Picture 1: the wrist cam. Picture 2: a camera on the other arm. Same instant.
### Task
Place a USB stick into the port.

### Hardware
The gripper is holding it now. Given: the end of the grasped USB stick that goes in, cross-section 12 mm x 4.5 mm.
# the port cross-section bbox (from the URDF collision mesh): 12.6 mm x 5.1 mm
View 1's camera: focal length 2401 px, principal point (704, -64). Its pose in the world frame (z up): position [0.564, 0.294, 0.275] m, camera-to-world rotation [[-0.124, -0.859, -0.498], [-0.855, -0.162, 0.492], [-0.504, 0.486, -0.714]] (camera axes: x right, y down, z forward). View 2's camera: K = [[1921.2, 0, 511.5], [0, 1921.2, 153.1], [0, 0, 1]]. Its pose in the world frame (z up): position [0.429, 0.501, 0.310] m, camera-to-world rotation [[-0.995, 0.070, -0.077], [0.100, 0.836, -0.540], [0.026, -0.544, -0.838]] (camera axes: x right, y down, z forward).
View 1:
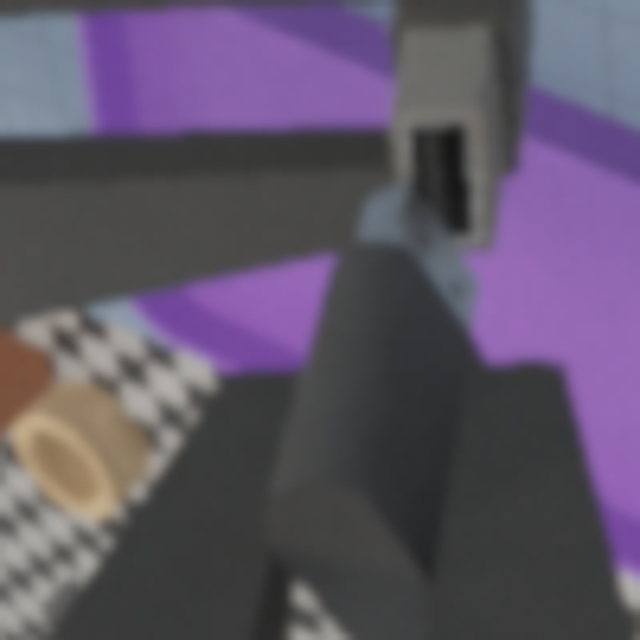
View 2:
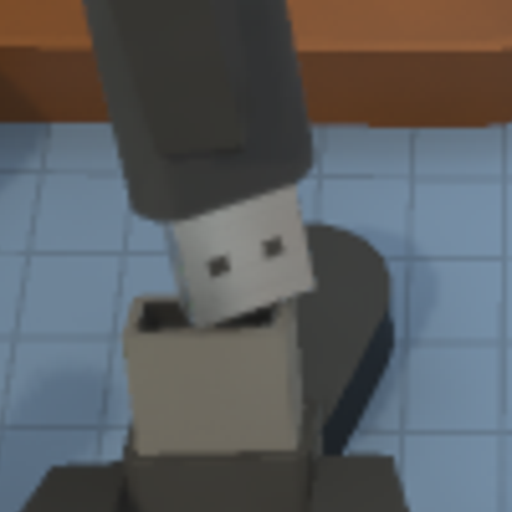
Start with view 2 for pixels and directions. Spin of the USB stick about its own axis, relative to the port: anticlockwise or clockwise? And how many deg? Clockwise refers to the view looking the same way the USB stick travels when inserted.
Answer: 26.1° anticlockwise
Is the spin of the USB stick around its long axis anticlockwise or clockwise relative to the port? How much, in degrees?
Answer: 26.1° anticlockwise
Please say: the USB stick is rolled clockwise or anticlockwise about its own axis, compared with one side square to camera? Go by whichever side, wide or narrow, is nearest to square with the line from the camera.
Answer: Anticlockwise
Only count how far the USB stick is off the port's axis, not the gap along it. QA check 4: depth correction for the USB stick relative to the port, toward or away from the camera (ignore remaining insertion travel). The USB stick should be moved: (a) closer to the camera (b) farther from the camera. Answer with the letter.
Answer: b
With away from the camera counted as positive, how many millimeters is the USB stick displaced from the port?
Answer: -2.5 mm
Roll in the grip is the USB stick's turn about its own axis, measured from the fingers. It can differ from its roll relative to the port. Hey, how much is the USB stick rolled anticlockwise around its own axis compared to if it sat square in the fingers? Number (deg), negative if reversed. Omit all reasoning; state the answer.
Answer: 26.1
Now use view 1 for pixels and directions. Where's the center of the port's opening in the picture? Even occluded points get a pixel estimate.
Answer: (443, 183)
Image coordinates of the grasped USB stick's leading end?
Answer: (424, 240)
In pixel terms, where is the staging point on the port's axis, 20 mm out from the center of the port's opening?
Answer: (421, 331)
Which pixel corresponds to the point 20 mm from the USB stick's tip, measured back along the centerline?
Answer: (396, 376)
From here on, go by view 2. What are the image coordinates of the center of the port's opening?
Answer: (208, 314)
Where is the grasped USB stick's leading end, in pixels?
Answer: (248, 300)
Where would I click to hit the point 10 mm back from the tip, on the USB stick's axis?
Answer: (229, 206)
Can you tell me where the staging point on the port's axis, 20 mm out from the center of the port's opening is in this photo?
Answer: (186, 123)
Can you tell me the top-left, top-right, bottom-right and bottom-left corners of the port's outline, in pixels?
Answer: (146, 303), (277, 298), (272, 326), (137, 330)
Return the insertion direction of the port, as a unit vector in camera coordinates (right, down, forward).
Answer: [0.03, 0.90, 0.44]
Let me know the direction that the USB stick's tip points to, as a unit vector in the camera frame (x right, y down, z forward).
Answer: [0.12, 0.89, 0.45]
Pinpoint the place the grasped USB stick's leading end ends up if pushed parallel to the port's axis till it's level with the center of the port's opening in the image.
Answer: (251, 323)
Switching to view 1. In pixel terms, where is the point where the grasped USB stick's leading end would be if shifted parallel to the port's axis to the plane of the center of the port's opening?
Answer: (427, 223)
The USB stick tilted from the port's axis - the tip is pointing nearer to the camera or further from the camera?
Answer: Further
